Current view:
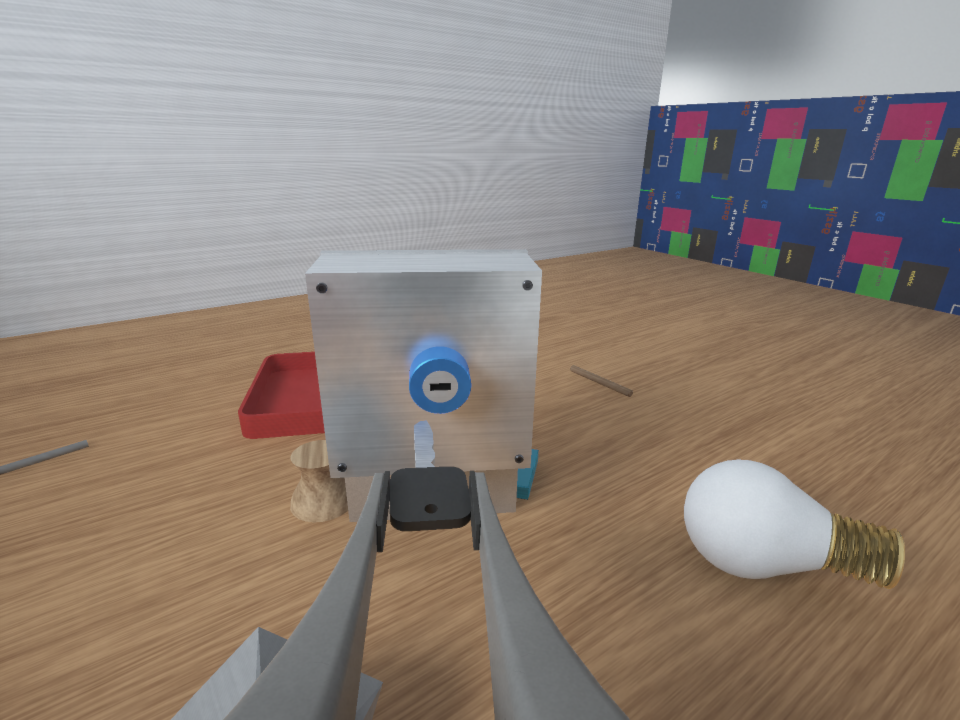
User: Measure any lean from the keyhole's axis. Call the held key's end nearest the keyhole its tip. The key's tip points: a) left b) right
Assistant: a
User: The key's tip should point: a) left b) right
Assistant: b
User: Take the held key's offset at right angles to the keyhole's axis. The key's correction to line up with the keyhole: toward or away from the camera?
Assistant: Toward
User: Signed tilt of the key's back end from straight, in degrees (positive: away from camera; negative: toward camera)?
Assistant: +4°
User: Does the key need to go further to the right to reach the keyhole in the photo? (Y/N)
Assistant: Y
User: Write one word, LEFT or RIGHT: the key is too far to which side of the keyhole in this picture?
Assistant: LEFT
